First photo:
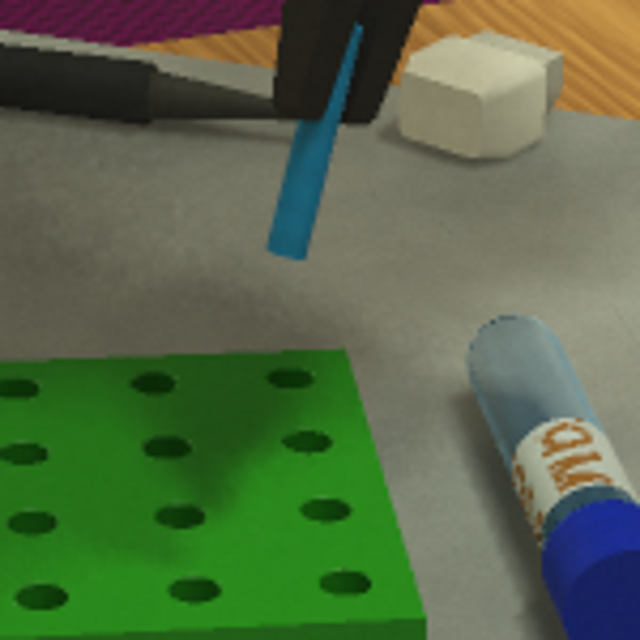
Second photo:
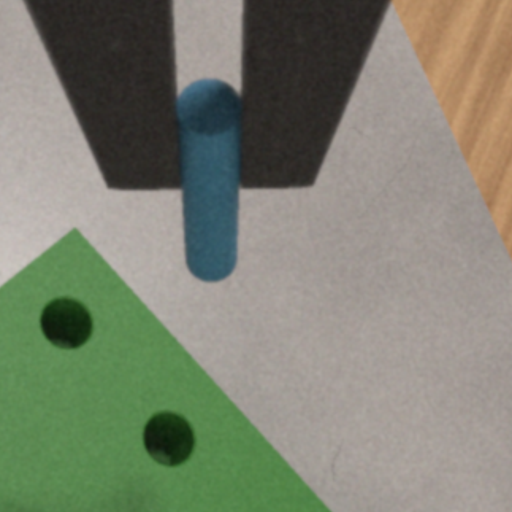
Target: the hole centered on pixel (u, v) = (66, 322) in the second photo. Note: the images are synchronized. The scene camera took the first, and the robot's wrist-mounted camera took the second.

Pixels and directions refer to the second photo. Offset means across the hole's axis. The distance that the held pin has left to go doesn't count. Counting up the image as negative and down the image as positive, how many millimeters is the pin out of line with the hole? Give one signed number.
+9.3 mm

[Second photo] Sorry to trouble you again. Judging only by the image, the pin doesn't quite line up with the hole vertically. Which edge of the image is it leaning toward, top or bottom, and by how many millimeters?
Bottom, 9.3 mm

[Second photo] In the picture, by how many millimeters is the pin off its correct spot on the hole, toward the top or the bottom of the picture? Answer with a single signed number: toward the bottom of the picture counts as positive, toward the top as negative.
+9.3 mm

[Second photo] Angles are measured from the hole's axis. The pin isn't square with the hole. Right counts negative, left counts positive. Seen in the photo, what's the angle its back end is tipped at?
21°

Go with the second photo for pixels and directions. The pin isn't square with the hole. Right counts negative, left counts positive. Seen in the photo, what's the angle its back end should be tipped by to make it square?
-21°

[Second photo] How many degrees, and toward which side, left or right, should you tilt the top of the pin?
21 degrees, right

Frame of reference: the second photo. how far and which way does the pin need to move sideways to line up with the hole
3.1 mm left
